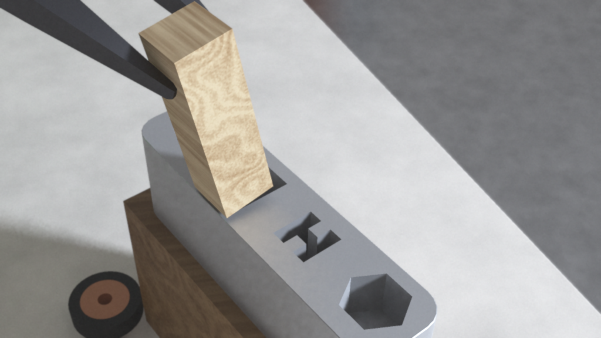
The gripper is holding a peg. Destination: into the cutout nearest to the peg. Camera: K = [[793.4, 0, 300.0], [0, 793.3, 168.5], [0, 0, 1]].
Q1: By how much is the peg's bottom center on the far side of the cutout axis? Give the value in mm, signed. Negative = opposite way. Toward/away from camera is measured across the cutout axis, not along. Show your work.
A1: Bottom at [233, 186], cutout at [247, 180]
Gap along the axis ≈ 3.6 mm
Pushed straight in, it lands at [234, 193]
Its miss has a component of 12.1 px toward the camera
Scale that way ≈ 1.76 px/mm
Offset = 12.1 / 1.76 = 6.9 mm
=> -6.9
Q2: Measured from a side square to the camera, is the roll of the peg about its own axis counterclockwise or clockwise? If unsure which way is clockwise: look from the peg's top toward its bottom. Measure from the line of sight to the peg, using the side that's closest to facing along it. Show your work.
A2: Across its bottom, its midline runs from [210, 202] to [256, 171]
Square to the camera, that would run from [206, 195] to [260, 178]
So it's rolled about 23° counterclockwise
=> Counterclockwise
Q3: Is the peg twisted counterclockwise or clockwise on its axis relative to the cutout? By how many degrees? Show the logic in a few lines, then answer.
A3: Across its bottom, its midline runs from [210, 202] to [256, 171]
Matched to the cutout, that would run from [210, 202] to [256, 171]
So it's rolled about 0°
=> 0°
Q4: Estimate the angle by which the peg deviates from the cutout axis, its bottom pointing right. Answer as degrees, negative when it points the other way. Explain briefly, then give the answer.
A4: Bottom at [233, 186]
50 mm back along its center line: [204, 92]
If it were straight, that would be at [227, 84]
The difference has a component of 24.0 px left
At about 2.89 px/mm, that's 24.0 / 2.89 = 8.3 mm
Its top leans asin(8.3 / 50) = 10° that way, so its bottom points right
=> 10
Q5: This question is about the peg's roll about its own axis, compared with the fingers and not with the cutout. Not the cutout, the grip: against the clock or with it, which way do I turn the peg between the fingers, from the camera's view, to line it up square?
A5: against
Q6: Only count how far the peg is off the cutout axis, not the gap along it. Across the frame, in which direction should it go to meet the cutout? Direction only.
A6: right
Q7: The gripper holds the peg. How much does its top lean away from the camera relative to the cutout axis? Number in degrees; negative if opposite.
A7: -3
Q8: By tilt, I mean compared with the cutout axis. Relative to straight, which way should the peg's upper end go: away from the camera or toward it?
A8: Its upper end should go away from the camera.
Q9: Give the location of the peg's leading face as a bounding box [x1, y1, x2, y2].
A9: [195, 157, 273, 218]
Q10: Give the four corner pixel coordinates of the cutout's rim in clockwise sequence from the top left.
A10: [208, 176], [253, 153], [287, 183], [241, 208]
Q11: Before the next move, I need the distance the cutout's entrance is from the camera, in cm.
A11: 32.0 cm
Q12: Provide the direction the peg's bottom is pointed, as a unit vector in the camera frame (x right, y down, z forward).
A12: [0.14, 0.67, 0.73]
